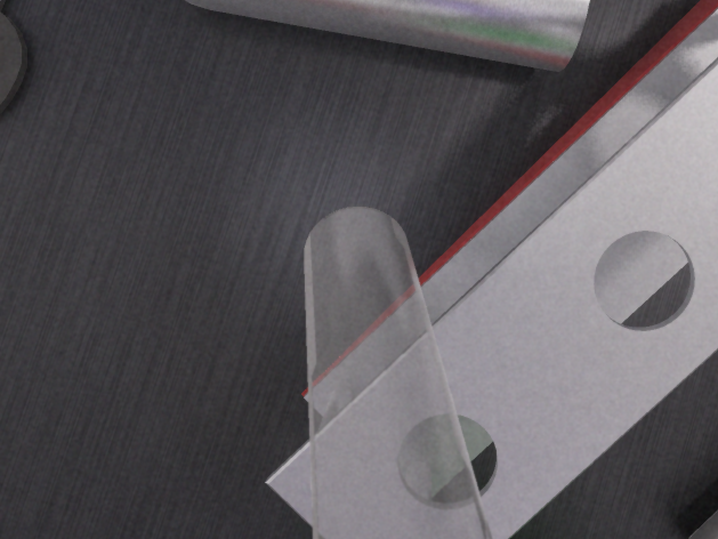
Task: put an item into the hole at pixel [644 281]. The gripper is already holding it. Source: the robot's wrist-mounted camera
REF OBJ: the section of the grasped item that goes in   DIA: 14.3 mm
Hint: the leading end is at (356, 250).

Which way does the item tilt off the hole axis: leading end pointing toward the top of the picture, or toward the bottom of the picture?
Up
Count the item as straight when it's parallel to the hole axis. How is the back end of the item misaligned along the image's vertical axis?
Tilted down
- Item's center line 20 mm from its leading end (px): (369, 331)
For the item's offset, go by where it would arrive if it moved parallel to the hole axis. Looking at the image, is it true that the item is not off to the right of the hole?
Yes
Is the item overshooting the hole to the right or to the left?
left
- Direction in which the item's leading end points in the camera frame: [-0.19, -0.42, 0.89]
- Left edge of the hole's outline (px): (593, 281)
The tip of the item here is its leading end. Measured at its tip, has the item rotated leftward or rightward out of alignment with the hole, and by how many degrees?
Leftward, 9°
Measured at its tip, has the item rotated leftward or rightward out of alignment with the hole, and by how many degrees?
Leftward, 9°
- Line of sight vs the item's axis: 29°
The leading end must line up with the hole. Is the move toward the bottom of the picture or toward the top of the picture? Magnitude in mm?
6 mm down
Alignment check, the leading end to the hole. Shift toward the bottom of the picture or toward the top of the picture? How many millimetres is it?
6 mm down
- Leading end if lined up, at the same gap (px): (655, 289)
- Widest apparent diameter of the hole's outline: 102 px
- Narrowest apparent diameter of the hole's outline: 98 px
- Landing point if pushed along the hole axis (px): (360, 243)
